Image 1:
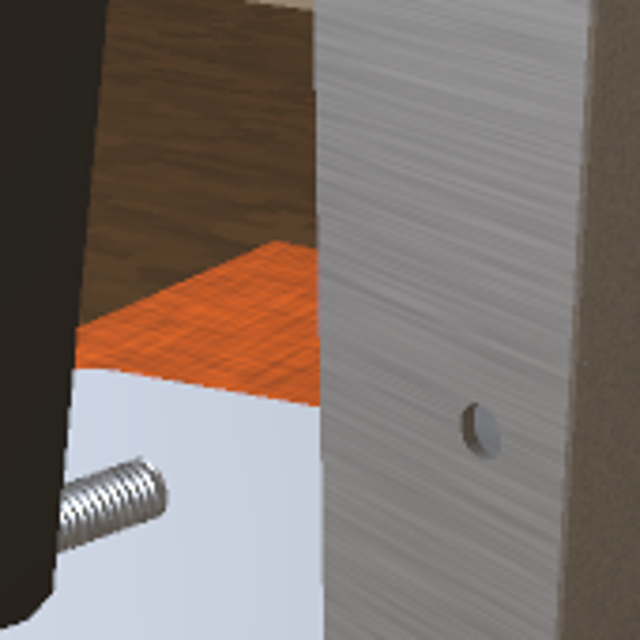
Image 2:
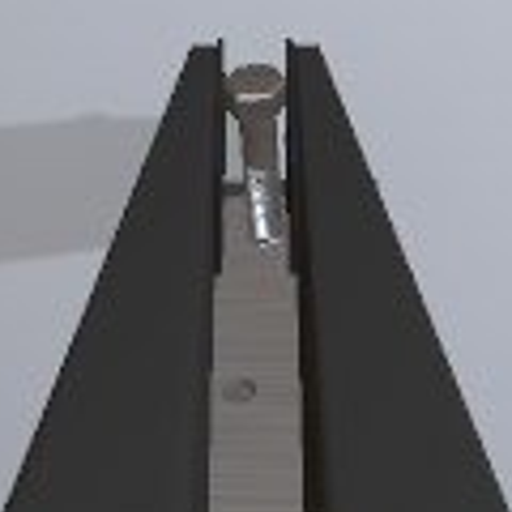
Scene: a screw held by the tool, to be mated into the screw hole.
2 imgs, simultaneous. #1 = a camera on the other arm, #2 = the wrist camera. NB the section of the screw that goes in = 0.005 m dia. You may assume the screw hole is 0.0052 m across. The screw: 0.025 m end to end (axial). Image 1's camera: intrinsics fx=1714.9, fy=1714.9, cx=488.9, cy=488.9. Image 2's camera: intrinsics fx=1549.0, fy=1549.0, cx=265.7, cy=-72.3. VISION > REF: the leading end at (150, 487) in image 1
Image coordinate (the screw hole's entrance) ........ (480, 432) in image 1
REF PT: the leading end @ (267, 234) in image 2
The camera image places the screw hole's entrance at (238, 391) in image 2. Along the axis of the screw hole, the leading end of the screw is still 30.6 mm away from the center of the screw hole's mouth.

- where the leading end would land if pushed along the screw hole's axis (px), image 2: (272, 402)
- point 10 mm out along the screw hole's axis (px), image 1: (393, 463)
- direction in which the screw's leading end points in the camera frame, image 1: [0.70, -0.30, 0.65]
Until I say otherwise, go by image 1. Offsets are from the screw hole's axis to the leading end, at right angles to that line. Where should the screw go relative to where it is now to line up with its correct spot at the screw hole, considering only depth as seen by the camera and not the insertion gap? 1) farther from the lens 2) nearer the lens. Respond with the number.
2
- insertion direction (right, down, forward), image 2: [0.03, 0.89, 0.46]
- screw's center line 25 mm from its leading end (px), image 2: (254, 79)
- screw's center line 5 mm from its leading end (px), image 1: (95, 506)
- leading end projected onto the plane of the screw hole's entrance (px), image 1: (443, 390)
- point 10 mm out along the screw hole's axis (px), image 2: (236, 338)
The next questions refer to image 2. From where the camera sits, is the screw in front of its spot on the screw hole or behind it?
in front
